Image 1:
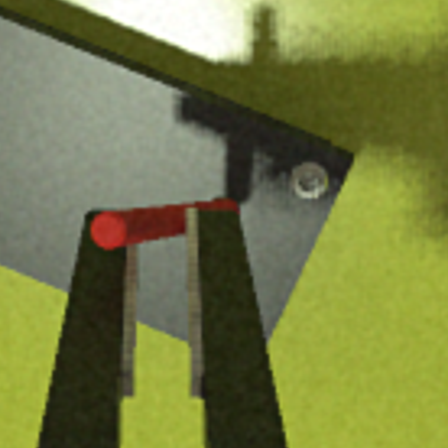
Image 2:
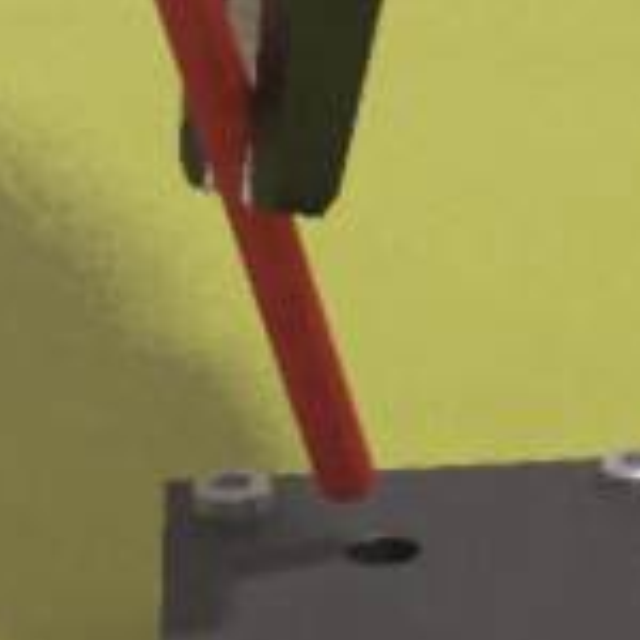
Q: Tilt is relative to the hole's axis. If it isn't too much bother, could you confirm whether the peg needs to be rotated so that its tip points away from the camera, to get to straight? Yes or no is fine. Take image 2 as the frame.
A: No
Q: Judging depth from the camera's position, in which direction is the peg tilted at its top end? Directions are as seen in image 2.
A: Toward the camera's position
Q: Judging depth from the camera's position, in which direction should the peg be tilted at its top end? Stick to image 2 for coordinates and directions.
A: Away from the camera's position
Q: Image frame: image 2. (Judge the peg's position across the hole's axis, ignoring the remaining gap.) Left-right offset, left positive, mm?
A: 2.4 mm
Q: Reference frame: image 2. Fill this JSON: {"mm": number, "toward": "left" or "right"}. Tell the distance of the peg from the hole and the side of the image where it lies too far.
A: {"mm": 2.4, "toward": "left"}
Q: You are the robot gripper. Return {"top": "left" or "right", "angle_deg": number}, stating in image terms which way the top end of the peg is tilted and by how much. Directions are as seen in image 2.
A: {"top": "left", "angle_deg": 12}
